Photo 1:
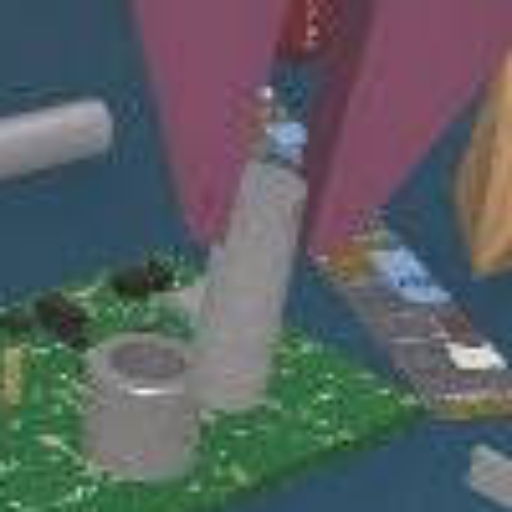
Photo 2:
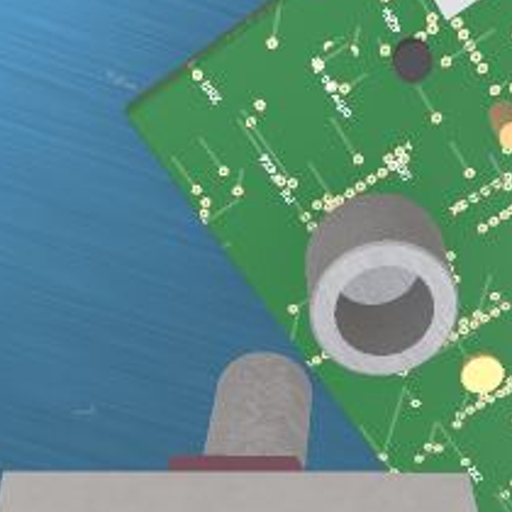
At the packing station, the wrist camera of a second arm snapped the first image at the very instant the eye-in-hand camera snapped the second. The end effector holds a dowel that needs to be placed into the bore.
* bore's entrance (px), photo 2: [384, 312]
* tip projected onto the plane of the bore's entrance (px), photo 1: [221, 412]
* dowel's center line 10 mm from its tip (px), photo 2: [257, 440]
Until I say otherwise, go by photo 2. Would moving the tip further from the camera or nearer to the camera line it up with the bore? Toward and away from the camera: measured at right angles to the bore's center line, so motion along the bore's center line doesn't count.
nearer
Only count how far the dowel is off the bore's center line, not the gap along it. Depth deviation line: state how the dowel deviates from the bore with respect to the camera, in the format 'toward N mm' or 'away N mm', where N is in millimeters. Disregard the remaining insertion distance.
away 6.9 mm
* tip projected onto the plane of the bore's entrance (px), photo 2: [264, 376]
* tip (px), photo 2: [264, 392]
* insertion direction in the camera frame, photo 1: [-0.09, 0.93, 0.35]
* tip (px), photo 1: [224, 387]
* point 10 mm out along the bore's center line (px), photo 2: [391, 351]
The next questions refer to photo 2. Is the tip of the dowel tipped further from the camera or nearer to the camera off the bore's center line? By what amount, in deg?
nearer, 2°
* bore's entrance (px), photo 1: [148, 361]
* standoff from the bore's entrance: 4.1 mm
